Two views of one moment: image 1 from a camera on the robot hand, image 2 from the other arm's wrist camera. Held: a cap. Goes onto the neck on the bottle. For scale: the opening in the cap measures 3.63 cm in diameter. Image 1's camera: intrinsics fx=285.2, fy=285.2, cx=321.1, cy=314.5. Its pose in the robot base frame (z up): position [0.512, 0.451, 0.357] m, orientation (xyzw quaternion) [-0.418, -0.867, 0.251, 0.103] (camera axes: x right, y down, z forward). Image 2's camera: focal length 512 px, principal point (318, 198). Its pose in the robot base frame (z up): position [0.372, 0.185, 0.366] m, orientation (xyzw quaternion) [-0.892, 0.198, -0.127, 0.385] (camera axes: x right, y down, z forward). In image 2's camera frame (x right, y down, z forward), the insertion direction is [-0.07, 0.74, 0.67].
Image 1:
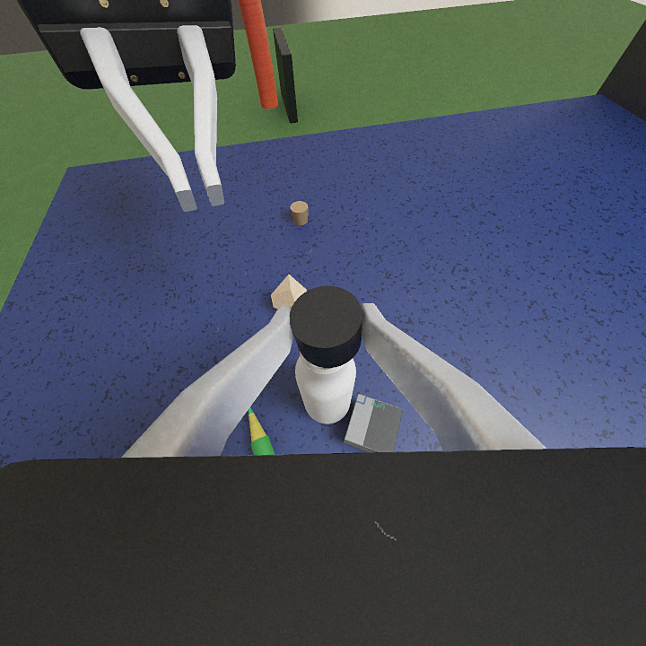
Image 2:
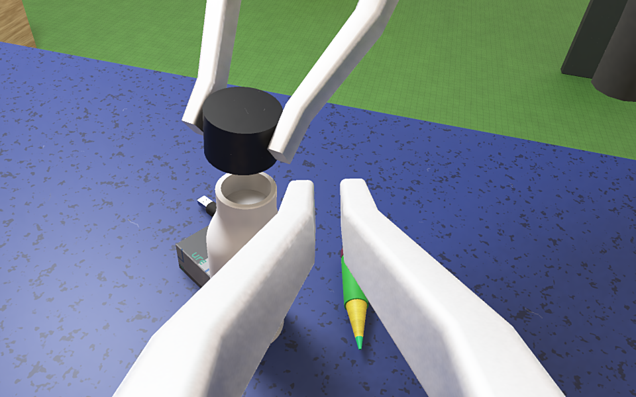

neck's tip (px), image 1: (324, 350)
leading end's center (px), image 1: (329, 338)
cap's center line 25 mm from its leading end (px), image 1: (325, 317)
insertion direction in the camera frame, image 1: [0.03, 0.52, 0.85]
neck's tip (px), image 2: (246, 187)
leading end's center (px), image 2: (241, 150)
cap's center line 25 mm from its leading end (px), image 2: (243, 113)
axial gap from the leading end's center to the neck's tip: 23 mm
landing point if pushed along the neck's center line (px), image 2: (242, 183)
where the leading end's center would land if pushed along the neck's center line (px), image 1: (329, 353)

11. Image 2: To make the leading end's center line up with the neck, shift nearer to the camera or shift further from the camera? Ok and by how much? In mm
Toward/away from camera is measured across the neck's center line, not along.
nearer, 4 mm

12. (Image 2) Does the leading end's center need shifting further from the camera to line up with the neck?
no

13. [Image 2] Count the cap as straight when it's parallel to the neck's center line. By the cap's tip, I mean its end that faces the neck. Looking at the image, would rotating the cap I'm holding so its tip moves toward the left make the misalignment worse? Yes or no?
Yes

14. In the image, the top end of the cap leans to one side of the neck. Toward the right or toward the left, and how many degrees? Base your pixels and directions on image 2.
Toward the right, 3°

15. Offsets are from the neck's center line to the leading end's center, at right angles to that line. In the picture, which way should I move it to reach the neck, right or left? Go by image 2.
right

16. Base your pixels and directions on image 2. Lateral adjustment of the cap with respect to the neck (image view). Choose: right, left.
Right

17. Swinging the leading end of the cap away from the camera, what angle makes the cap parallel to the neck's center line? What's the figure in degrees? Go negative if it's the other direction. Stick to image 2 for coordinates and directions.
-3

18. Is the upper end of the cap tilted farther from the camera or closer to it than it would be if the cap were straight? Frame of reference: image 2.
closer

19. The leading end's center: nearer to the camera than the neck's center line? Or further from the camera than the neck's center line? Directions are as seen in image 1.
nearer

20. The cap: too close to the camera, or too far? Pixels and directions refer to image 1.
Too close
